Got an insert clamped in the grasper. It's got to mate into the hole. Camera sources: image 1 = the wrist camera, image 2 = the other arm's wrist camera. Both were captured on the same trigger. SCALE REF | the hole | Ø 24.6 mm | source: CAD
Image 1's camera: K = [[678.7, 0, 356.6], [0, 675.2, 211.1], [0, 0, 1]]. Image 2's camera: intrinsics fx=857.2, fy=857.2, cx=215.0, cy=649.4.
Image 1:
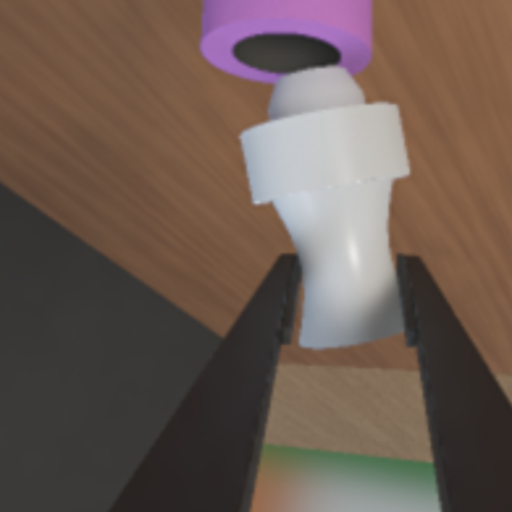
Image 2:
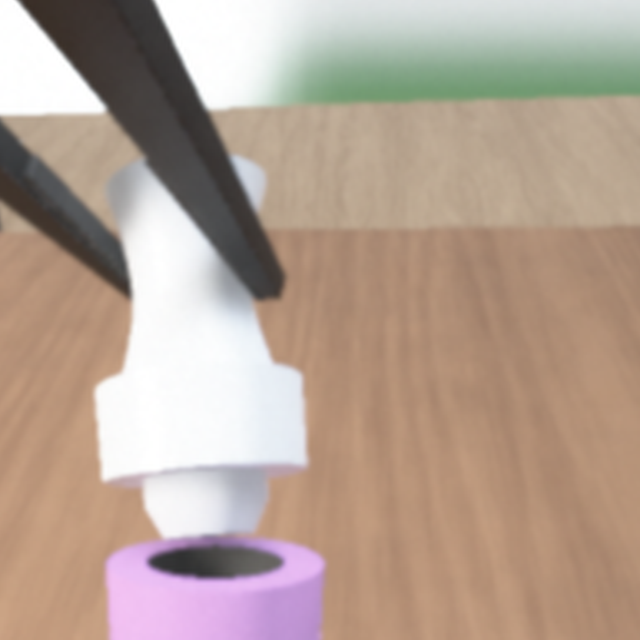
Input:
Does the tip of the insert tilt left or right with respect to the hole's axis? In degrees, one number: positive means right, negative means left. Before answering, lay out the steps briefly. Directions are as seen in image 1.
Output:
Tip at (311, 76)
50 mm back along its center line: (351, 287)
If it were straight, that would be at (305, 292)
The difference has a component of 47.4 px right
At about 4.42 px/mm, that's 47.4 / 4.42 = 10.7 mm
Its back end leans asin(10.7 / 50) = 12° that way, so its tip points left
Answer: -12
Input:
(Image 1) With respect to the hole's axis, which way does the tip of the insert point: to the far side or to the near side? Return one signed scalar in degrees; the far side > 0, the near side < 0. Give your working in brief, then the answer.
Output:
If it were straight, the insert would be seen about 69° from end-on
It's seen about 79° from end-on
Its back end leans 79 - 69 = 10° to the far side, so its tip points to the near side
Answer: -10
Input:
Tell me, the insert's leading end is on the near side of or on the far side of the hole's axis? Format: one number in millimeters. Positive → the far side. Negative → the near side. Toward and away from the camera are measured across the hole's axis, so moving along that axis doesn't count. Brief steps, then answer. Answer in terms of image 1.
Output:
Image 1: tip at (311, 76), hole at (287, 55)
Image 2: tip at (209, 535), hole at (215, 561)
Let g be the gap along the axis, d the offset away from image 1's camera, and s the offset to the right in image 1
s ≈ 5.5 mm
In image 1 it looks 4.5 mm out along the axis: 0.93 g + 0.38 d - 0.01 s = 4.5
In image 2 it looks -1.1 mm across the axis (right is positive): 0.63 d - 0.78 s = -1.1
Solving: g = 2.8 mm, d = 5.1 mm
Answer: +5.1
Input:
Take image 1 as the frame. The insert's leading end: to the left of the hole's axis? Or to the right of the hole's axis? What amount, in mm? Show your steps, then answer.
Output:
Tip at (311, 76), hole at (287, 55)
Gap along the axis ≈ 2.9 mm
Pushed straight in, it lands at (311, 64)
Its miss has a component of 24.4 px right
Scale that way ≈ 4.4 px/mm
Offset = 24.4 / 4.4 = 5.5 mm
Answer: right, 5.5 mm
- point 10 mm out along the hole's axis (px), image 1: (285, 97)
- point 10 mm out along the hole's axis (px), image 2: (215, 504)
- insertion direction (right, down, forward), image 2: [0.00, 0.94, 0.35]
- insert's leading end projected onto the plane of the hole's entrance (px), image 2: (209, 550)
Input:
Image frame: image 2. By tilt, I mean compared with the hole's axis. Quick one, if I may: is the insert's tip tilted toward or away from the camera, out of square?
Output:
Toward
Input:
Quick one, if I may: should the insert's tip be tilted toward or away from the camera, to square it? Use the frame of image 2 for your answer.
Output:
Away
